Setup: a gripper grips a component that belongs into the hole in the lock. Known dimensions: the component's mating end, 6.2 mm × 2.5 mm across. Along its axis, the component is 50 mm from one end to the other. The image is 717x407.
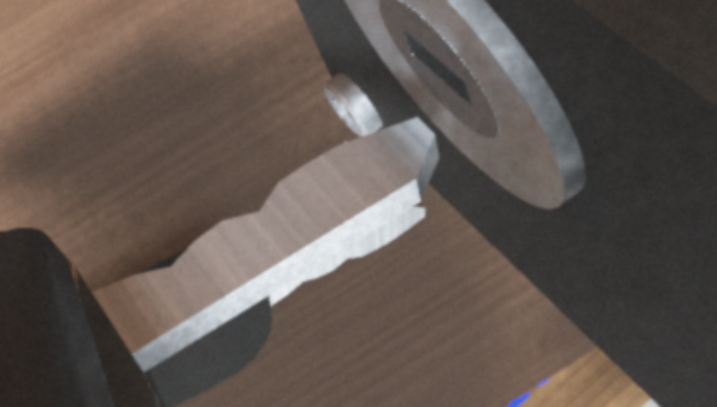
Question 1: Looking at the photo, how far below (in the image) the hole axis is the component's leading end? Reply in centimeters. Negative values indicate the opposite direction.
0.34
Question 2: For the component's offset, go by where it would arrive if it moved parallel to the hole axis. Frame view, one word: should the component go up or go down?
up
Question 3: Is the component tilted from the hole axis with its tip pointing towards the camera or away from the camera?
away
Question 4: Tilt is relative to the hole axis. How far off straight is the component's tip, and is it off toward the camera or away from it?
5°, away from the camera
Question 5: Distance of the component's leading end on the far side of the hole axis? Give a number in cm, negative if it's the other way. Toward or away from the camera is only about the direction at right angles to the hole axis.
-0.25
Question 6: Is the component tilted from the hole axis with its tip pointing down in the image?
yes
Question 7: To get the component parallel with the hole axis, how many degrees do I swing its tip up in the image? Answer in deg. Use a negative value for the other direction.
5
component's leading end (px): (428, 137)
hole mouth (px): (437, 66)
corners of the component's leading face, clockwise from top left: (417, 117), (434, 134), (439, 157), (422, 140)
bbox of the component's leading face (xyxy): [417, 117, 439, 157]
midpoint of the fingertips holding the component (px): (34, 298)
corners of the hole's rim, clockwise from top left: (402, 27), (464, 81), (473, 106), (412, 52)
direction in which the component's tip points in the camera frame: [0.85, -0.52, 0.02]
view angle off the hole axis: 76 deg
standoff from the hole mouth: 0.40 cm
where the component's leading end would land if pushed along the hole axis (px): (477, 100)
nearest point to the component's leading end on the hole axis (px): (390, 102)
